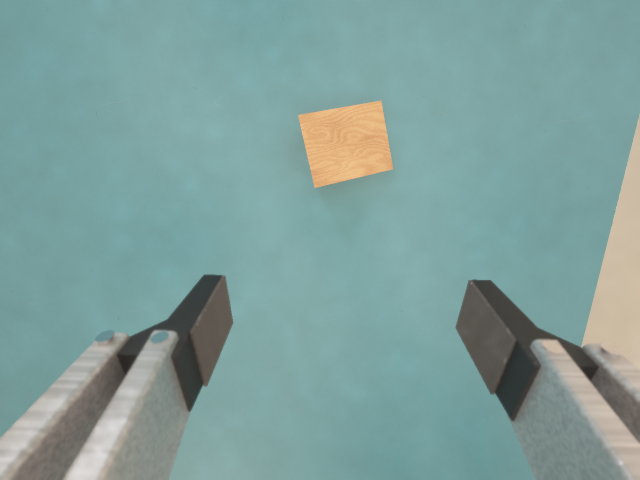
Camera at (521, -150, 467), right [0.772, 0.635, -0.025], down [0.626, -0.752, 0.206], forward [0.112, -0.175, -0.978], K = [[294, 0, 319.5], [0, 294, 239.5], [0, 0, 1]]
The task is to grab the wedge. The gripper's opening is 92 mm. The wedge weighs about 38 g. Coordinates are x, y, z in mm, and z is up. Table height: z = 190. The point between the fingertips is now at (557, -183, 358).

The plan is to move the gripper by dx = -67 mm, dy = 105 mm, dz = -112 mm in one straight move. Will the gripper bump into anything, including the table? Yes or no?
No

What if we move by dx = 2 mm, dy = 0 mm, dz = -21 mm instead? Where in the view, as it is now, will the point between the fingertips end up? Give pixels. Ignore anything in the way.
(346, 287)

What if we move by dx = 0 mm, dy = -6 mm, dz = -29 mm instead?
(333, 286)
